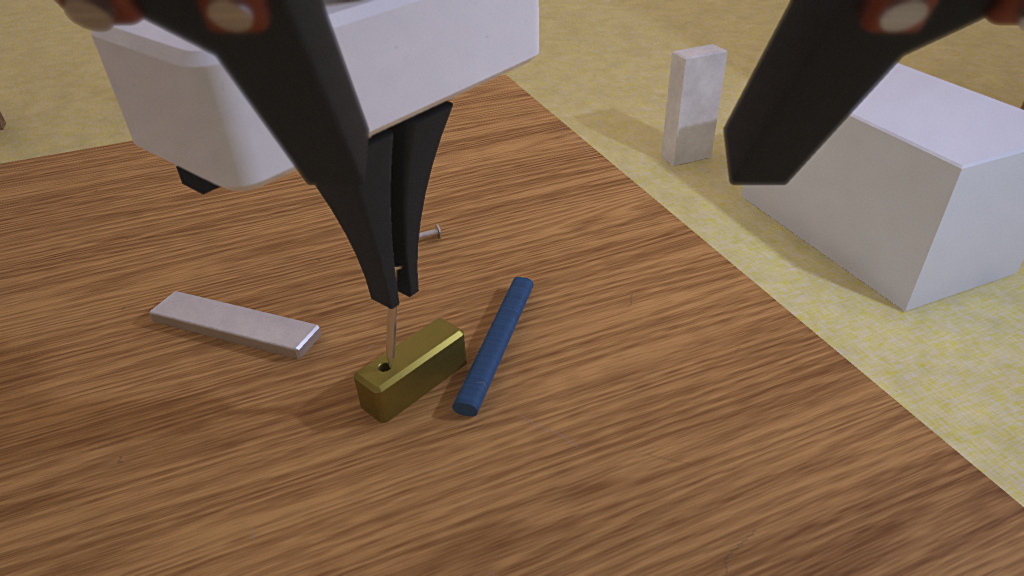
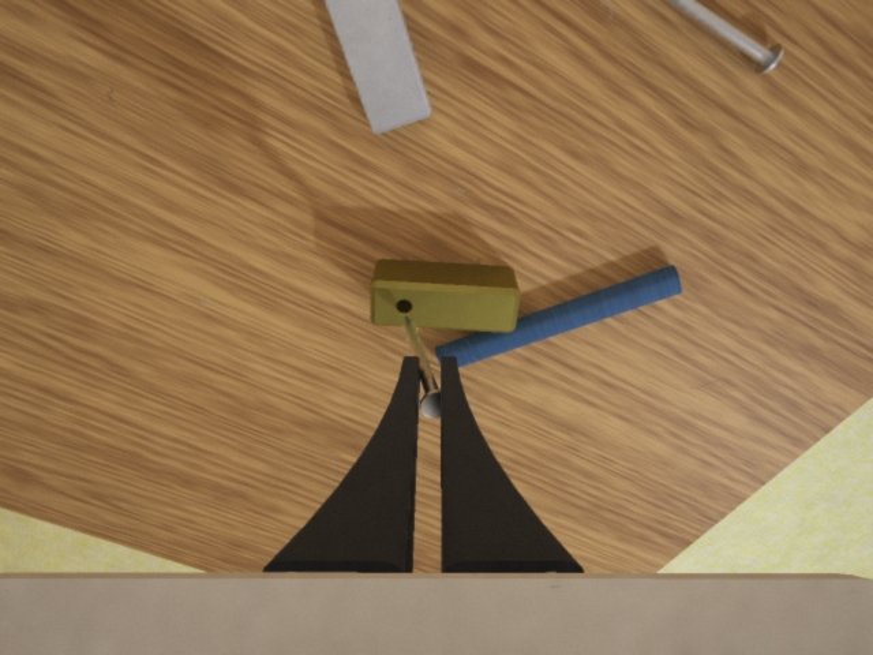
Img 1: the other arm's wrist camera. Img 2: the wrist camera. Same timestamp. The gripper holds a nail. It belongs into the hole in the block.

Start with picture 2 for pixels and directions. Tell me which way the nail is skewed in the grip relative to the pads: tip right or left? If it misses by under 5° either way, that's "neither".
Left
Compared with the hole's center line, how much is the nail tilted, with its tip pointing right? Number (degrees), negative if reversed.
-13
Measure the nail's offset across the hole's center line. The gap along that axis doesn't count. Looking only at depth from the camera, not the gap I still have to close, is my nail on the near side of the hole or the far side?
It's on the far side.
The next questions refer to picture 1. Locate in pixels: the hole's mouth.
[384, 366]
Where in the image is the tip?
[390, 367]
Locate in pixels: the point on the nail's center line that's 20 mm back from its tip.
[391, 323]
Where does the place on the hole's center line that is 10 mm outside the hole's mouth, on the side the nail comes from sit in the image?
[381, 347]
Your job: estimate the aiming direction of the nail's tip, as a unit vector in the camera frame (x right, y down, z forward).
[-0.11, 0.88, 0.45]
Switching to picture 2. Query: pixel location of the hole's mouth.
[403, 306]
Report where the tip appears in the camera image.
[405, 316]
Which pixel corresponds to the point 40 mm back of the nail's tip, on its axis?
[431, 391]
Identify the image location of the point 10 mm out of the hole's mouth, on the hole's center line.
[402, 322]
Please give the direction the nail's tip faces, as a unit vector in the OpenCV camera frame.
[-0.22, -0.50, 0.84]
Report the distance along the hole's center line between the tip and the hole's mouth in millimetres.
1.1 mm
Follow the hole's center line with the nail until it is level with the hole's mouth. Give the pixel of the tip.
[405, 314]
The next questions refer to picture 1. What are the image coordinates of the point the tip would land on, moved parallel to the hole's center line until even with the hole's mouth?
[390, 369]
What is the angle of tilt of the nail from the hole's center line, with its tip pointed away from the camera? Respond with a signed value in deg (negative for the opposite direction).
-7
